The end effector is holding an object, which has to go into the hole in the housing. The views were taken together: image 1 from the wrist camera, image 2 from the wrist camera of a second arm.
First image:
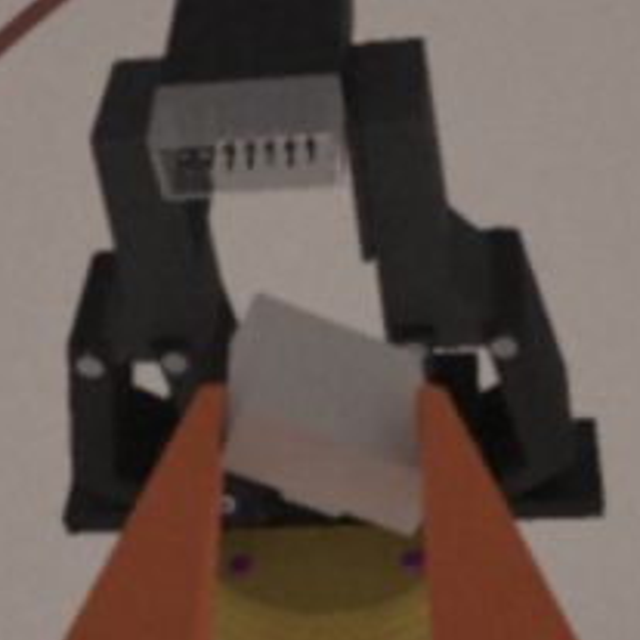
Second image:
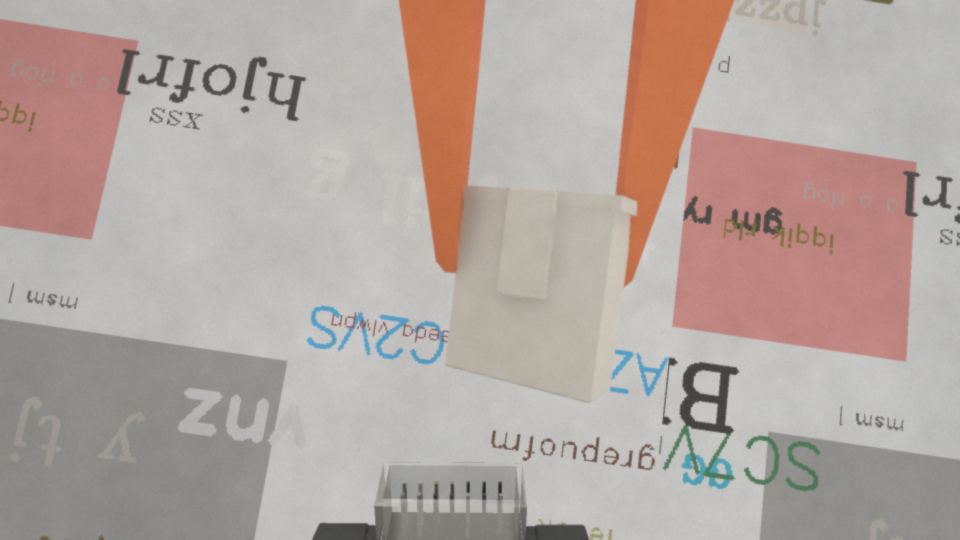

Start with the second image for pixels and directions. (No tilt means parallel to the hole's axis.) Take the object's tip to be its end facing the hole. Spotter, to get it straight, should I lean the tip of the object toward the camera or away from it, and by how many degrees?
Away from the camera, 18°

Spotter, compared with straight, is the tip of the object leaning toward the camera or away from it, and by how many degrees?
Toward the camera, 18°

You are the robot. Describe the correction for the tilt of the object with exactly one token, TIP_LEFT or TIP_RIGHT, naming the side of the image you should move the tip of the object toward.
TIP_RIGHT

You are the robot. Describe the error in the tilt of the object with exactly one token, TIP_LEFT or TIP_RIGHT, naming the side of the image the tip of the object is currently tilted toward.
TIP_LEFT

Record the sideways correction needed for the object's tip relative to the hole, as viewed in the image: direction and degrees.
Right, 6°

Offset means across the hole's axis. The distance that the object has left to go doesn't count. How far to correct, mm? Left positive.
11.9 mm

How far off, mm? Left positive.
-11.9 mm

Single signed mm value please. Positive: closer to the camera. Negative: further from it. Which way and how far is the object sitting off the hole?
8.2

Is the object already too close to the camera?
Yes
